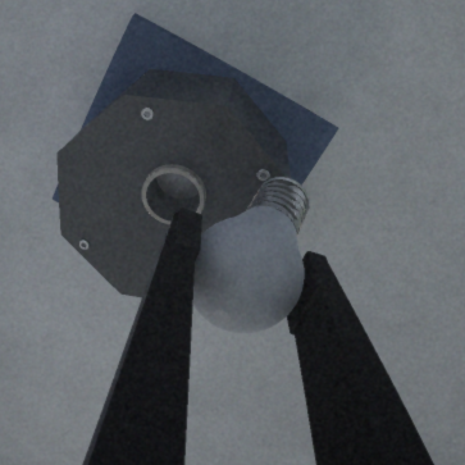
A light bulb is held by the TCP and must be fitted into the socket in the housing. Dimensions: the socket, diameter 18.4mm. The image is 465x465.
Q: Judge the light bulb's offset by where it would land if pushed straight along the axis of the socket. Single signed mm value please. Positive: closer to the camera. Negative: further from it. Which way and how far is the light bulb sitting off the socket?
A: 10.2
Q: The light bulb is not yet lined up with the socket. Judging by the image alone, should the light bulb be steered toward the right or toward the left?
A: Toward the left
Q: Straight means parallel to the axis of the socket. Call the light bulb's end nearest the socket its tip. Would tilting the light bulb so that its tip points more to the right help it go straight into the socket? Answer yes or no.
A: no
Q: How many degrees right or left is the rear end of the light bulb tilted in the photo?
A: 17° left.
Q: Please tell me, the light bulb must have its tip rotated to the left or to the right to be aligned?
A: To the left.
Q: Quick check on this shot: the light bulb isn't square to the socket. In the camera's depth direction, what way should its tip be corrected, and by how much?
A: Away from the camera, 11°
